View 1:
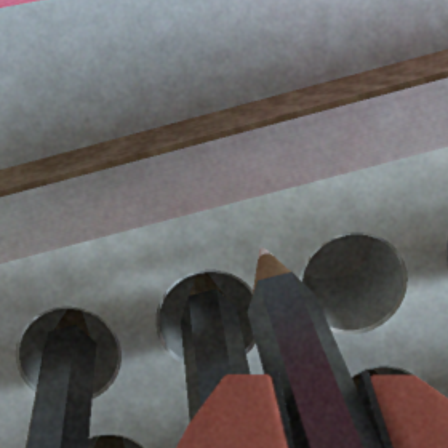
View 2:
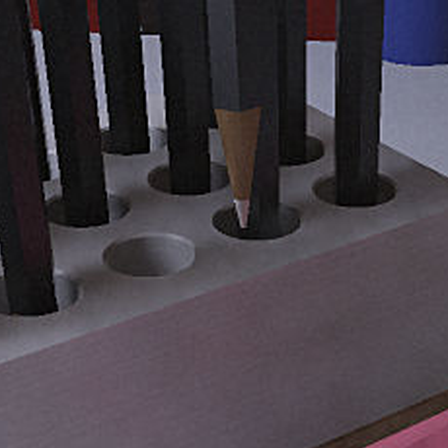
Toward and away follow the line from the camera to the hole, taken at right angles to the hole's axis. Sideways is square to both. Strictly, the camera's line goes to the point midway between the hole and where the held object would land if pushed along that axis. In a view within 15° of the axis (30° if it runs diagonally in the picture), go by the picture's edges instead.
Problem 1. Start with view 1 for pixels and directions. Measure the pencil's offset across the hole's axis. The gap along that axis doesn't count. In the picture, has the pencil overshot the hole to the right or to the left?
It has overshot to the left.
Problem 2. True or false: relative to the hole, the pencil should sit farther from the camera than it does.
True
